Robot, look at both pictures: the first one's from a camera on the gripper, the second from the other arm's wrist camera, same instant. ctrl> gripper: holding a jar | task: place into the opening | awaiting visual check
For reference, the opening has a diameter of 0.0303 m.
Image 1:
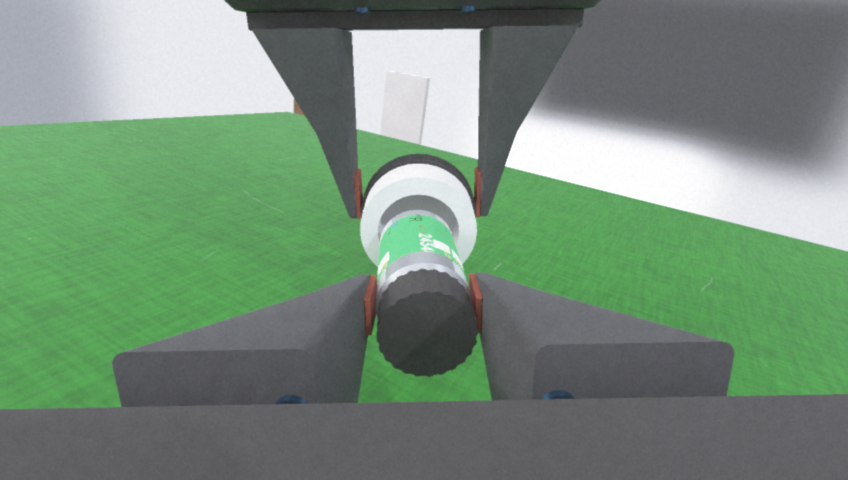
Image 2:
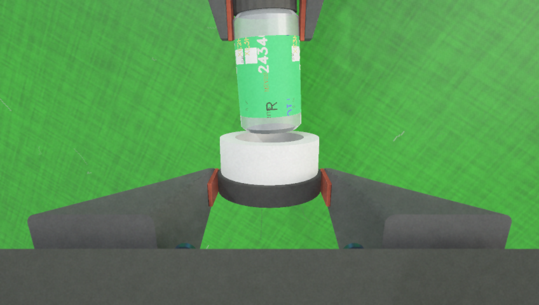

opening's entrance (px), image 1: (418, 232)
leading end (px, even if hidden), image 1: (416, 242)
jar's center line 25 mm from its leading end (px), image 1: (420, 273)
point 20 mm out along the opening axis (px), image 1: (418, 259)
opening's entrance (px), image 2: (269, 136)
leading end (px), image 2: (271, 128)
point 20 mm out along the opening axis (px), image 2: (269, 90)
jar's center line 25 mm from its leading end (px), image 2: (268, 70)
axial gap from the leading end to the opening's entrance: 3 mm
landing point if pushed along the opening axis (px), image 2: (271, 135)
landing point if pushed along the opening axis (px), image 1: (416, 238)

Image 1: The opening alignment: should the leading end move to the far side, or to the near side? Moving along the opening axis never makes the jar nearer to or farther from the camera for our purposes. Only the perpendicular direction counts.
near side

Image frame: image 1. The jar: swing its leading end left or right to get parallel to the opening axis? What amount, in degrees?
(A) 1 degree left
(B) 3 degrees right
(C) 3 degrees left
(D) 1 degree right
B

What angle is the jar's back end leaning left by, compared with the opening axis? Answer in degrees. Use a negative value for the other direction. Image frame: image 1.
-3

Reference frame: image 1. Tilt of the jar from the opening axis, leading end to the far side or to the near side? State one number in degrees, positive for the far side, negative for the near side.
4

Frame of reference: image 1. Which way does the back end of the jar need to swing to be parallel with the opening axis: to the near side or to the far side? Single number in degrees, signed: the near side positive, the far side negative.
-4

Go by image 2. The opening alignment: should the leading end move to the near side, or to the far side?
near side

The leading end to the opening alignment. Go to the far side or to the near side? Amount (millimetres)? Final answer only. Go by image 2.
2 mm to the near side
